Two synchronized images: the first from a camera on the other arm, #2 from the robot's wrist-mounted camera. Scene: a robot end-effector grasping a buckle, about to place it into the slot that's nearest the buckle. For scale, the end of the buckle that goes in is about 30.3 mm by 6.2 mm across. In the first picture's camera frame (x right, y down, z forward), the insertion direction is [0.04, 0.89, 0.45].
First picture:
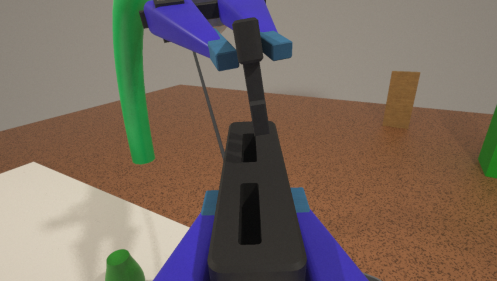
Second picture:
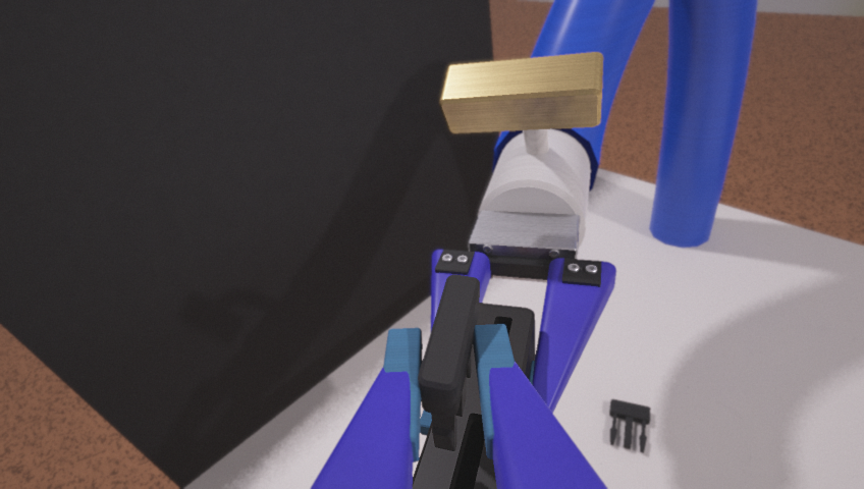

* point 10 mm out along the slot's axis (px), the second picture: [466, 438]

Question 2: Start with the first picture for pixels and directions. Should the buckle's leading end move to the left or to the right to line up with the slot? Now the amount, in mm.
left, 5 mm

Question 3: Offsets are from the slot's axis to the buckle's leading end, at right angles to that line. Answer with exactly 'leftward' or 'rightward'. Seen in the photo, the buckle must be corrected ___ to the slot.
leftward
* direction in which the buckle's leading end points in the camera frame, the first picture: [0.16, 0.93, 0.33]

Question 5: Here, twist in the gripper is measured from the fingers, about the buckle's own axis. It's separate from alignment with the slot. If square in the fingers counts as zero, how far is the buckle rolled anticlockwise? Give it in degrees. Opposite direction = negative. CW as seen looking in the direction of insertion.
-14.6
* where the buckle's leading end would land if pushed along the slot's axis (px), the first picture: [260, 153]
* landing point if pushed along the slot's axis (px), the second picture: [458, 432]
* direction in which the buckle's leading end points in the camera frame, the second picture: [0.05, 0.70, 0.71]

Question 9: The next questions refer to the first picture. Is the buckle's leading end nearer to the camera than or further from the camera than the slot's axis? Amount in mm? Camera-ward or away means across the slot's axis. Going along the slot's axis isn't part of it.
nearer, 7 mm

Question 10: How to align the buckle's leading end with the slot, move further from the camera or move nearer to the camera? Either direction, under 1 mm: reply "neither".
further
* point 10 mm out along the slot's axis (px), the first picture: [248, 128]
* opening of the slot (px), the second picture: [469, 456]

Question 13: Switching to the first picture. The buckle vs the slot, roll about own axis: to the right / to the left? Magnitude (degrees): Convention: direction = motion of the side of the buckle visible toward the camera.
right, 2.5°
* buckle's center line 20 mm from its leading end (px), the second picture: [453, 372]

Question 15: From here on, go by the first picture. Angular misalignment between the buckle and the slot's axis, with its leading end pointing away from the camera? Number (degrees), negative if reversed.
-7.2
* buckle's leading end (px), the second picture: [454, 406]
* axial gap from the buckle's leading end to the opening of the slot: 14 mm
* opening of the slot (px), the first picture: [249, 146]

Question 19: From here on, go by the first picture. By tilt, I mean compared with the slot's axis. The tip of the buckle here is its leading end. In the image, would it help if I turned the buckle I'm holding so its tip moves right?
No
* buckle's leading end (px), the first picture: [260, 126]
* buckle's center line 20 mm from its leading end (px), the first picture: [253, 81]
